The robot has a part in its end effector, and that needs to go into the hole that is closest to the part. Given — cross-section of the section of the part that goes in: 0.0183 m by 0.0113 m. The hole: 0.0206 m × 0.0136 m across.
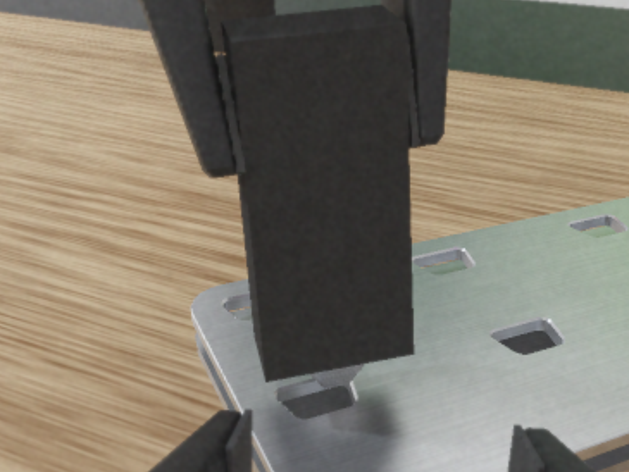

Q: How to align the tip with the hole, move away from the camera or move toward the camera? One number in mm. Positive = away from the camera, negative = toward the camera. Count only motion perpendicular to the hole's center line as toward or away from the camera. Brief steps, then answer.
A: Tip at (334,379), hole at (319,395)
Gap along the axis ≈ 2.0 mm
Pushed straight in, it lands at (334,385)
Its miss has a component of 9.9 px away from the camera
Scale that way ≈ 2.39 px/mm
Offset = 9.9 / 2.39 = 4.1 mm
So: -4.1
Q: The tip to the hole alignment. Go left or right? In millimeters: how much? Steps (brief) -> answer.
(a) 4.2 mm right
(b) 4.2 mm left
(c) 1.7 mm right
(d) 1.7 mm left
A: Tip at (334,379), hole at (319,395)
Gap along the axis ≈ 2.0 mm
Pushed straight in, it lands at (334,385)
Its miss has a component of 15.8 px right
Scale that way ≈ 3.75 px/mm
Offset = 15.8 / 3.75 = 4.2 mm
So: b
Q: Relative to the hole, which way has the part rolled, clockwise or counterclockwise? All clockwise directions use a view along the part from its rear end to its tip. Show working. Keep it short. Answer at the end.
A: Across its tip, its midline runs from (318,382) to (351,376)
Matched to the hole, that would run from (318,384) to (350,374)
So it's rolled about 10° clockwise
So: Clockwise
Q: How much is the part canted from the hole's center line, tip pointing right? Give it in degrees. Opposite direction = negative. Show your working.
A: Tip at (334,379)
50 mm back along its center line: (323,205)
If it were straight, that would be at (333,202)
The difference has a component of 10.2 px left
At about 4.56 px/mm, that's 10.2 / 4.56 = 2.2 mm
Its rear end leans asin(2.2 / 50) = 3° that way, so its tip points right
So: 3
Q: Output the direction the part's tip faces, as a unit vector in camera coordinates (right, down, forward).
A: [0.03, 0.75, 0.66]
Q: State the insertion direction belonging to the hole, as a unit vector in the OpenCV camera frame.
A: [-0.01, 0.76, 0.65]
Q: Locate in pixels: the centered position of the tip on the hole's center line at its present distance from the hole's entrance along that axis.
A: (319,389)
